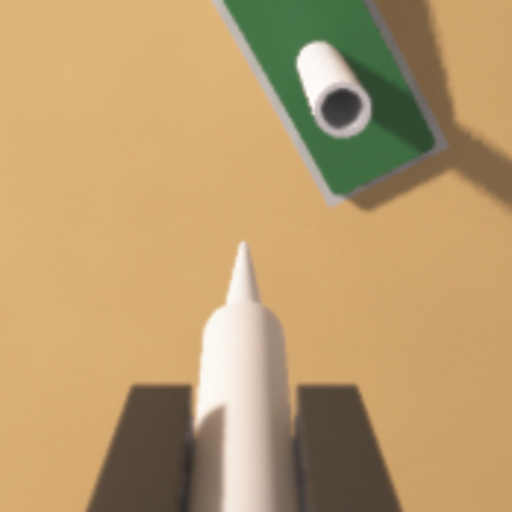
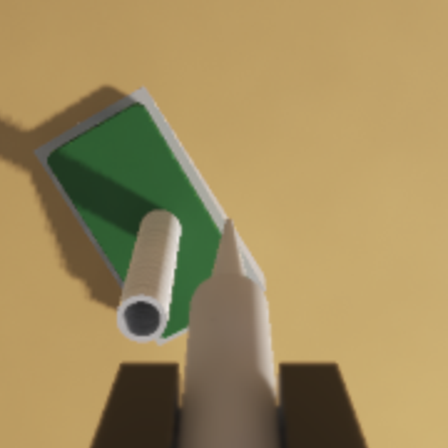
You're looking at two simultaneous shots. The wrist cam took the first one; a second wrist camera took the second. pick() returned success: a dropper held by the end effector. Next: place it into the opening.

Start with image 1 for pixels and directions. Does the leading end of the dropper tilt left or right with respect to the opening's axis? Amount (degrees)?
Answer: 0°
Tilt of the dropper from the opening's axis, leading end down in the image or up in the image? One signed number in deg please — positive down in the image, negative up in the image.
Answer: 0
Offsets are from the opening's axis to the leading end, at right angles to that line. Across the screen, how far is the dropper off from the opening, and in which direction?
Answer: 20 mm to the left
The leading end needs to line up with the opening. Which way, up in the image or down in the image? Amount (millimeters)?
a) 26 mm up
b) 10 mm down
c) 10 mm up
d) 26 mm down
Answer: a
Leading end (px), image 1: (244, 245)
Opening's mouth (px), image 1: (342, 109)
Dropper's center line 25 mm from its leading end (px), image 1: (244, 289)
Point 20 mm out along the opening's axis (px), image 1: (352, 129)
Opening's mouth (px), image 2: (141, 319)
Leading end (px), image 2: (228, 221)
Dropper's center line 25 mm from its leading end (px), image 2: (228, 262)
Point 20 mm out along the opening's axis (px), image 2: (134, 357)
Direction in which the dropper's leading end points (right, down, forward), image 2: [0.00, -0.45, 0.89]
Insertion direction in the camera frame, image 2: [0.00, -0.45, 0.89]
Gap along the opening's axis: 9 mm
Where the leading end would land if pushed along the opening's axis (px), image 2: (229, 208)
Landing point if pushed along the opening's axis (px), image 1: (244, 231)
